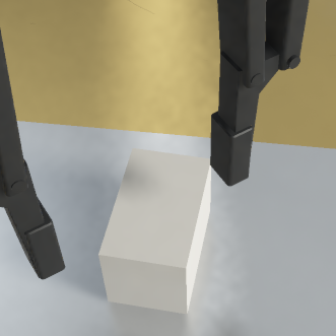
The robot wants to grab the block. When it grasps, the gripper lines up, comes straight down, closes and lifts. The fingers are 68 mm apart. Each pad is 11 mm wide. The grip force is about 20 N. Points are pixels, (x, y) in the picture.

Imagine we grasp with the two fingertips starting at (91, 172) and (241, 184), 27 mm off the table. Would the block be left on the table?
No.
